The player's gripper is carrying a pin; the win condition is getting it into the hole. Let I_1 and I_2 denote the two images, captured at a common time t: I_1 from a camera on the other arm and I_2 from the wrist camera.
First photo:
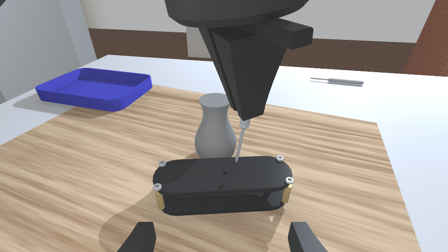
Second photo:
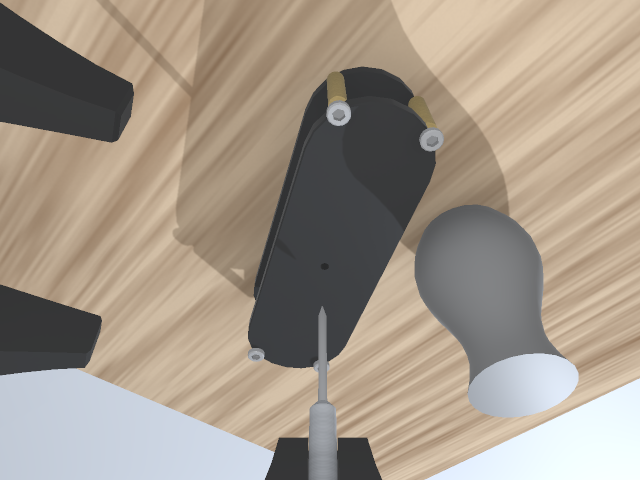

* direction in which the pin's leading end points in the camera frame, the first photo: [-0.13, 0.85, 0.51]
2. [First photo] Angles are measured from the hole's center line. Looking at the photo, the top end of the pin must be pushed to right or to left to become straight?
left
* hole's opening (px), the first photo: [224, 173]
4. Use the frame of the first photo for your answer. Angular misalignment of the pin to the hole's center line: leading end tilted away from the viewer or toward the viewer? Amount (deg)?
3 degrees toward
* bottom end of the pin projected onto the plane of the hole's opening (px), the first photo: [235, 171]
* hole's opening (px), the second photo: [324, 266]
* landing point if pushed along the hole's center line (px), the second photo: [321, 286]
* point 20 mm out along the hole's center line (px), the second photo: [326, 313]
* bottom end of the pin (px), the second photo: [322, 306]
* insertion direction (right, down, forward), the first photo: [0.00, 0.84, 0.55]
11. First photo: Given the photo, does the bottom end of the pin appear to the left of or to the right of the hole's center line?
right
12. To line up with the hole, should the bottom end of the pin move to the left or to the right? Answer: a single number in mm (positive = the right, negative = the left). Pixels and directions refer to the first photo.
-8.4
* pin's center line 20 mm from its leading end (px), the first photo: [240, 141]
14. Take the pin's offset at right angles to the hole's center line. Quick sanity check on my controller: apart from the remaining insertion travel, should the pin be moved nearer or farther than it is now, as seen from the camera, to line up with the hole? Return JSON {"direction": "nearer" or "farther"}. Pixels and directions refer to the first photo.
{"direction": "nearer"}
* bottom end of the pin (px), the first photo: [235, 162]
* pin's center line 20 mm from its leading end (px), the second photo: [322, 364]
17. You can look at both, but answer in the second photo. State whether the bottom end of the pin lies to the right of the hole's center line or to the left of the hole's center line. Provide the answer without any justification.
left
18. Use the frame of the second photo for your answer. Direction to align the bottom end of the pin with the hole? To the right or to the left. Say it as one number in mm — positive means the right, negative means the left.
1.0
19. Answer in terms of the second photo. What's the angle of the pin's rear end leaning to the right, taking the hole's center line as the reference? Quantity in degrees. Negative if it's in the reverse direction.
-1
